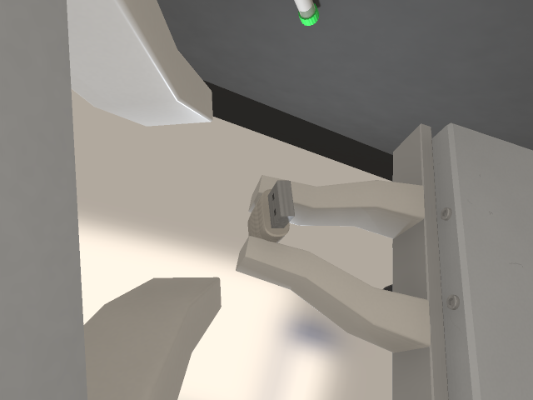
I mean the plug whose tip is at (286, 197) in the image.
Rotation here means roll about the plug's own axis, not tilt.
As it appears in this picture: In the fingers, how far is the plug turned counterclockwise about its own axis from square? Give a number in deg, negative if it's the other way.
17
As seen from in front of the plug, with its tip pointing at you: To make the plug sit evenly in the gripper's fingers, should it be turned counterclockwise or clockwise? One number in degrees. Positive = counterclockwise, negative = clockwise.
-17
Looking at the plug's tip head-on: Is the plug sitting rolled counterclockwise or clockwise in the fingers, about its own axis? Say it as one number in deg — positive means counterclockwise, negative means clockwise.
17
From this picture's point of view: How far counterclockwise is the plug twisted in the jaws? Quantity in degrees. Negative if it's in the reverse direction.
17
